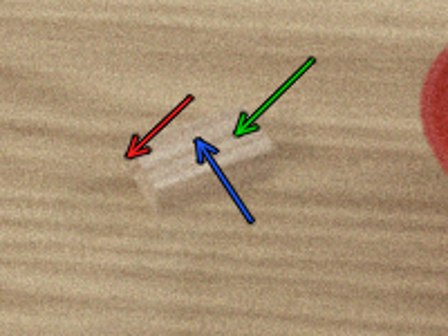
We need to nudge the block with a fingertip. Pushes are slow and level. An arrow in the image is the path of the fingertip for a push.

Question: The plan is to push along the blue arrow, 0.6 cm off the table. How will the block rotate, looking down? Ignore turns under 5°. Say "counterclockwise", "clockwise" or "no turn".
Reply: counterclockwise
